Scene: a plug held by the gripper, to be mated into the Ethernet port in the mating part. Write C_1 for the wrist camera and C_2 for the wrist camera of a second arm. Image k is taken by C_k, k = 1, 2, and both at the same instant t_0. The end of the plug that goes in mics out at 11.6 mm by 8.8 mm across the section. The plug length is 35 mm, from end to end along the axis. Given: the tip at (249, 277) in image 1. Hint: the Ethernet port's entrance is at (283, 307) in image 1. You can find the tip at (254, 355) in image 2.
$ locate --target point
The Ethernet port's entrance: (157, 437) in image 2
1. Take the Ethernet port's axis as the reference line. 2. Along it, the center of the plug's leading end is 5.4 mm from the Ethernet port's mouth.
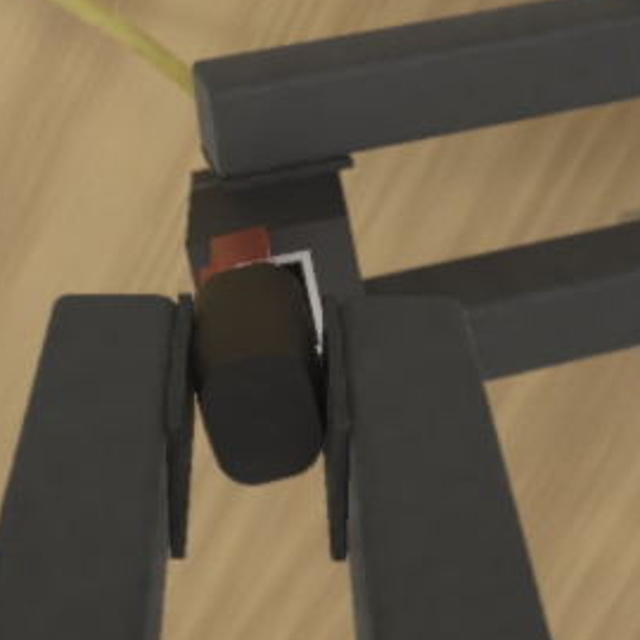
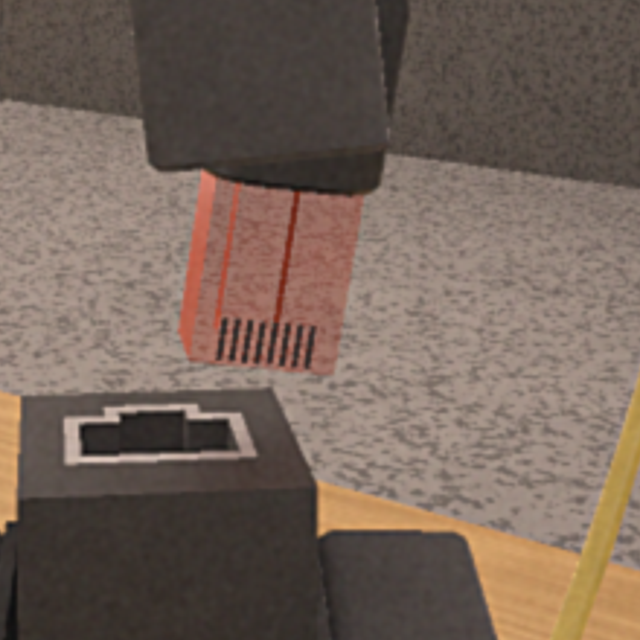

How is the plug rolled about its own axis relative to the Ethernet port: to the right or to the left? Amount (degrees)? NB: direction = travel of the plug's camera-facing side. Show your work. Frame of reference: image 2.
Across its tip, its midline runs from (182, 348) to (324, 361)
Matched to the Ethernet port, that would run from (182, 347) to (324, 362)
So it's rolled about 2° to the right
Answer: 2° right
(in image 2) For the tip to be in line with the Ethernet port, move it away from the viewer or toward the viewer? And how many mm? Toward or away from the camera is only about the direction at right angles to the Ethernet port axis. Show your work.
Image 2: tip at (254, 355), Ethernet port at (157, 437)
Image 1: tip at (249, 277), Ethernet port at (283, 307)
Let g be the gap along the axis, d the offset away from image 2's camera, and s the offset to the right in image 2
s ≈ 7.6 mm
In image 2 it looks 6.3 mm out along the axis: 0.93 g + 0.36 d - 0.01 s = 6.3
In image 1 it looks -3.8 mm across the axis (right is positive): -1.0 d - 0.01 s = -3.8
Solving: g = 5.4 mm, d = 3.7 mm
Answer: 3.7 mm toward
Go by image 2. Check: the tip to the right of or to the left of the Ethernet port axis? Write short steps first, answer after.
Tip at (254, 355), Ethernet port at (157, 437)
Gap along the axis ≈ 5.4 mm
Pushed straight in, it lands at (253, 420)
Its miss has a component of 96.5 px to the right
Scale that way ≈ 12.66 px/mm
Offset = 96.5 / 12.66 = 7.6 mm
Answer: Right
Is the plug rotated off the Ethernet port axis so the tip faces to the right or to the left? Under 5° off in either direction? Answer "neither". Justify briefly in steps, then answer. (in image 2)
Tip at (254, 355)
10 mm back along its center line: (273, 234)
If it were straight, that would be at (254, 232)
The difference has a component of 18.3 px to the right
At about 12.71 px/mm, that's 18.3 / 12.71 = 1.4 mm
Its back end leans asin(1.4 / 10) = 8° that way, so its tip points to the left
Answer: Left
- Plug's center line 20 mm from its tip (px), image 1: (255, 348)
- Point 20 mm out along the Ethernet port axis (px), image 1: (290, 405)
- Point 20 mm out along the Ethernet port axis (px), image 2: (156, 184)
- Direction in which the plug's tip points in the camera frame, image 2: [-0.14, 0.98, 0.16]
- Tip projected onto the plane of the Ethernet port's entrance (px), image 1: (248, 255)
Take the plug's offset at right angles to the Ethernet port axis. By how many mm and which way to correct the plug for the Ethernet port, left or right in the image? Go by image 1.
4.0 mm right
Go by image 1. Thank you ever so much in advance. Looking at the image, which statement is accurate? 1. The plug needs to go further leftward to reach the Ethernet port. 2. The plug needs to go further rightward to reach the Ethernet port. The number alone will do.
2
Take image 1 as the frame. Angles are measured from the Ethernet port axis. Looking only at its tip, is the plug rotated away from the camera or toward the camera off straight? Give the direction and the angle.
Away from the camera, 8°
